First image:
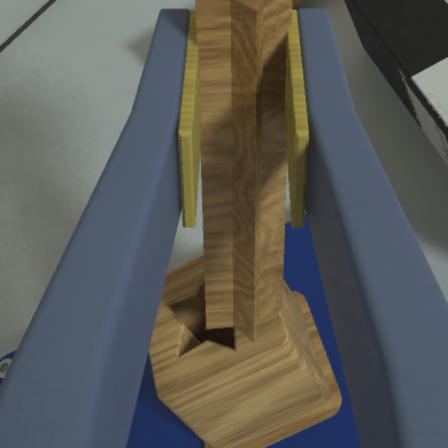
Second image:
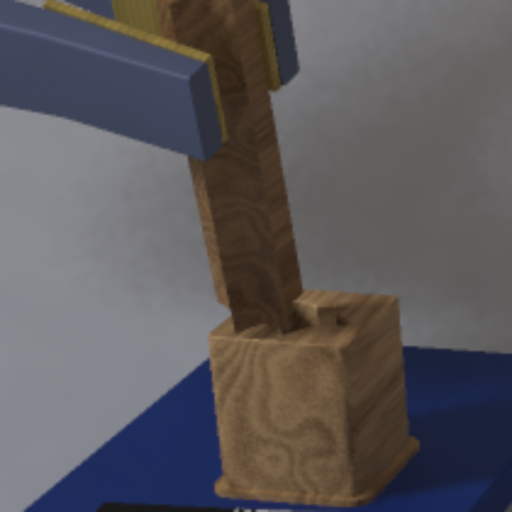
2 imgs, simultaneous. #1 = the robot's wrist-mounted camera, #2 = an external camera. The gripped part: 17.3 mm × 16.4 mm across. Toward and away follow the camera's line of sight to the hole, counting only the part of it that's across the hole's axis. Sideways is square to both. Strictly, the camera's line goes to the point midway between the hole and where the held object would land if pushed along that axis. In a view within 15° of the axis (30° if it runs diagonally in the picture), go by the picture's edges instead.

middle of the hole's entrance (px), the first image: [208, 312]
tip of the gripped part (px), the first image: [240, 309]
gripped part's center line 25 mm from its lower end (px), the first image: [240, 227]
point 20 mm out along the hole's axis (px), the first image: [172, 269]
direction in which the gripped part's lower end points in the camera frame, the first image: [0.00, 0.86, 0.51]
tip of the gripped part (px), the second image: [261, 308]
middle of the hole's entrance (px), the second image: [304, 315]
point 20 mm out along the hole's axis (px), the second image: [296, 223]
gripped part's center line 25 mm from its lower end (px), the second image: [244, 216]
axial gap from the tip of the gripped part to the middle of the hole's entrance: 4 mm
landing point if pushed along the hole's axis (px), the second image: [263, 326]
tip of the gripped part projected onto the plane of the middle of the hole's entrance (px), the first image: [247, 318]

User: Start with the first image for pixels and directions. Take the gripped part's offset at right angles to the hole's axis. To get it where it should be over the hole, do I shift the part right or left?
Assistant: left

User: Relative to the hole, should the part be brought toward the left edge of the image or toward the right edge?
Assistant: It should be brought toward the left edge.

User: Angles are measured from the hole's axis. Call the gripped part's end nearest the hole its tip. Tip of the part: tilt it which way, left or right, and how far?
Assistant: 24° to the right

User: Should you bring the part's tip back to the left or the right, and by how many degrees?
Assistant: The right, 24°

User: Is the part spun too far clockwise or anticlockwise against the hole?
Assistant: clockwise

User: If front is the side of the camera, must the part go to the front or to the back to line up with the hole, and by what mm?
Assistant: To the back, 8 mm.

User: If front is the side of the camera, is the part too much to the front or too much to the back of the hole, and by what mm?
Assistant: Too much to the front, 8 mm.

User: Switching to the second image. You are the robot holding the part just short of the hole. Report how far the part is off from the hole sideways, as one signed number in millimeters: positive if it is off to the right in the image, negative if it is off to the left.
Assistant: -9 mm

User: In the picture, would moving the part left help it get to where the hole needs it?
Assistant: No

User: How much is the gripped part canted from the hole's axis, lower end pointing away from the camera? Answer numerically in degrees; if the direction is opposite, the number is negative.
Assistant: 24
